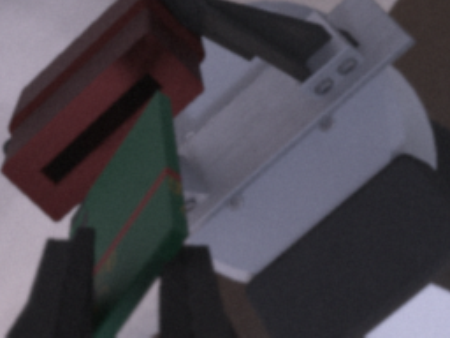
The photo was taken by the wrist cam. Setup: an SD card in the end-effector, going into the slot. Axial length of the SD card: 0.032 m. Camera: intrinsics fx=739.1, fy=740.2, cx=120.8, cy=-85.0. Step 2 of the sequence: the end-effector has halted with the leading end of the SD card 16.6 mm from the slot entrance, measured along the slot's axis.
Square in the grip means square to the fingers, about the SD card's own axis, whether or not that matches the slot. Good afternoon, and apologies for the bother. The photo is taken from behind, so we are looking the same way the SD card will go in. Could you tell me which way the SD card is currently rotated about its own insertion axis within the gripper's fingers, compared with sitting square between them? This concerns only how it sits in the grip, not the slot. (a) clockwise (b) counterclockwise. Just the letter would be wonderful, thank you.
a

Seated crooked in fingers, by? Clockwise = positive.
+30.6°

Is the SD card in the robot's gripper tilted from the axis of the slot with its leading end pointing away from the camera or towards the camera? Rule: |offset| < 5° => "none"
none

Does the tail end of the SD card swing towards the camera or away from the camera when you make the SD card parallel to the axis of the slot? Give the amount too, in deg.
Towards, 1.1°

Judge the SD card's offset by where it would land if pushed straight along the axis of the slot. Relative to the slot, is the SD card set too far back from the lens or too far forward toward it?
Too far forward toward the lens, 4 mm.

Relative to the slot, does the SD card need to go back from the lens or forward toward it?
Back from the lens, 4 mm.

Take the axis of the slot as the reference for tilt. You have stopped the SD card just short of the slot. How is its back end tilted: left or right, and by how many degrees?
Right, 1.5°

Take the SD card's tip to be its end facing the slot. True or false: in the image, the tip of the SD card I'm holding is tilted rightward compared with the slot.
False

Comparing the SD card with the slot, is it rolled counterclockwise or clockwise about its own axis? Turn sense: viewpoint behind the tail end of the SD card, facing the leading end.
Counterclockwise

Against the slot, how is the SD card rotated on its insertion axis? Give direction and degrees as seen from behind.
Anticlockwise 13.0°

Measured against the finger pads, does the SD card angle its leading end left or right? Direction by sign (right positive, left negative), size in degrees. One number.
-1.6
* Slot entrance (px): (100, 130)
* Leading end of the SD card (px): (119, 158)
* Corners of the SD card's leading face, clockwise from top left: (157, 89), (170, 97), (82, 224), (70, 217)
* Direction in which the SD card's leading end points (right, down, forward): [0.00, -0.20, 0.98]
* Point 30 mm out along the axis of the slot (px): (88, 237)
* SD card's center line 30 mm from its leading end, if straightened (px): (111, 299)
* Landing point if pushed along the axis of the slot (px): (122, 109)
